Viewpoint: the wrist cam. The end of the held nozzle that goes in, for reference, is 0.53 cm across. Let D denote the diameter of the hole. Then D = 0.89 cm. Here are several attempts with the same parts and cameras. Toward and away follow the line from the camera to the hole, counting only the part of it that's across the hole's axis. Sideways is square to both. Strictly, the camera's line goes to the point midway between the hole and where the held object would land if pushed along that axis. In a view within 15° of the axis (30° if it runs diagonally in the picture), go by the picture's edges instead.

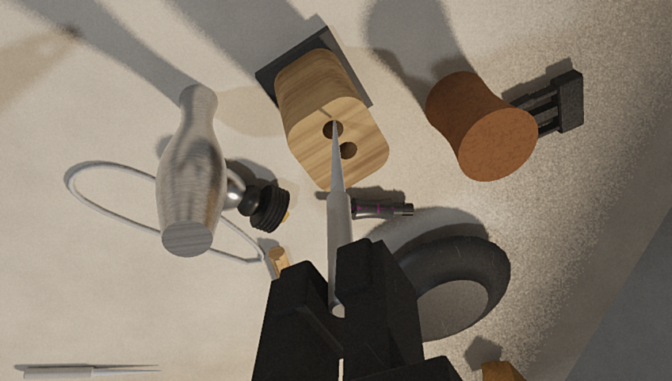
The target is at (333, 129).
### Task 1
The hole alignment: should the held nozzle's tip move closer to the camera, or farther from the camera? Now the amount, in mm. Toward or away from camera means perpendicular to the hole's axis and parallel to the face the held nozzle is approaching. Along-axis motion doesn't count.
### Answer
Farther, 4.1 mm

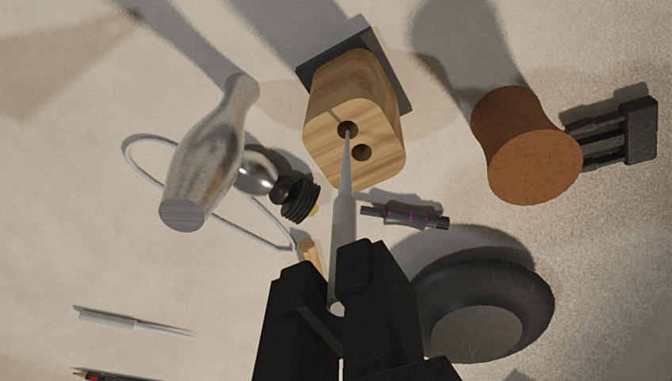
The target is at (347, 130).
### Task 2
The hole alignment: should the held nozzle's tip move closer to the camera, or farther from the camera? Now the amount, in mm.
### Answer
0.0 mm
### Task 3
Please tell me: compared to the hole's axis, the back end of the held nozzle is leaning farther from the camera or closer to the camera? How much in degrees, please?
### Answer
0.0°

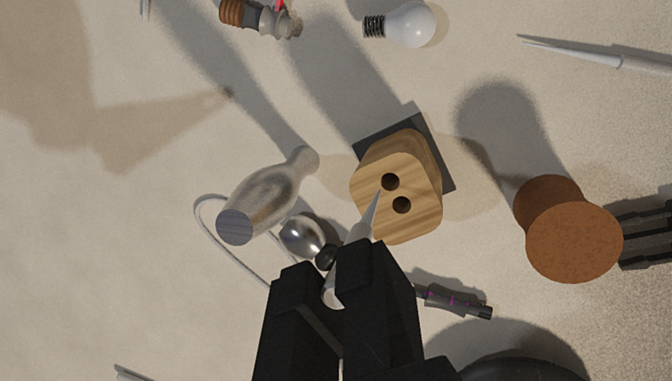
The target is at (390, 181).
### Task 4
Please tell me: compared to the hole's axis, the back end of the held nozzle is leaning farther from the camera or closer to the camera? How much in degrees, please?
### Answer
Closer, 1.0°

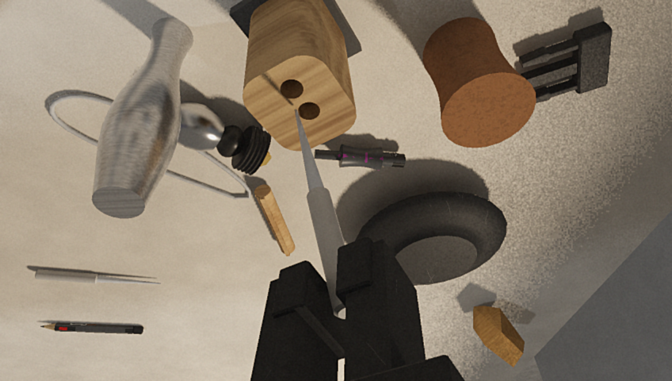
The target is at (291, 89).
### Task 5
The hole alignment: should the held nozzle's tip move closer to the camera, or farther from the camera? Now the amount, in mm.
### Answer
Closer, 8.6 mm
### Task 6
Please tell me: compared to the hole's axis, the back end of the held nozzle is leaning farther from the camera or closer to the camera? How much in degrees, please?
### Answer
Closer, 3.8°

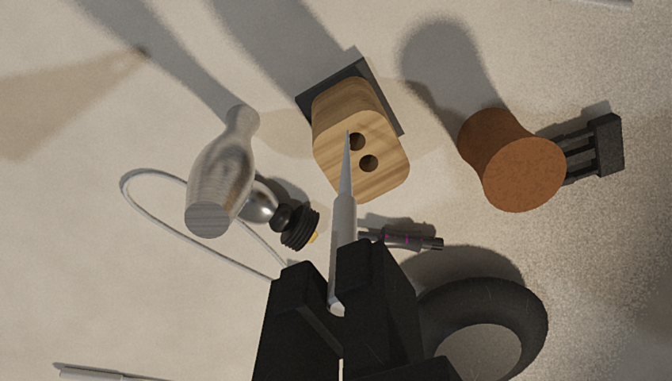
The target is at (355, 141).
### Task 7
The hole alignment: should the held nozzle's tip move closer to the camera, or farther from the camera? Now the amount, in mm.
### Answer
Farther, 9.9 mm
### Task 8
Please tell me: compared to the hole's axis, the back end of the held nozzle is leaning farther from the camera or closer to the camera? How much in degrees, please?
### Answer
Farther, 6.8°

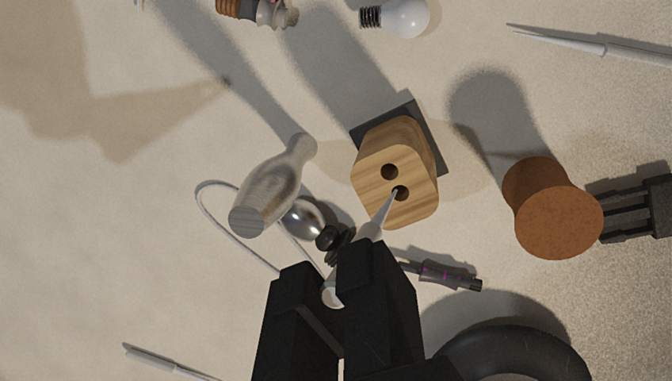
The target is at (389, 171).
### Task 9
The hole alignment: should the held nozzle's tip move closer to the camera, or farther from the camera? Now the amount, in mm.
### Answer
Farther, 2.4 mm
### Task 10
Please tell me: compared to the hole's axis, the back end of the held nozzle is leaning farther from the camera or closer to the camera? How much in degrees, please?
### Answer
Closer, 4.5°
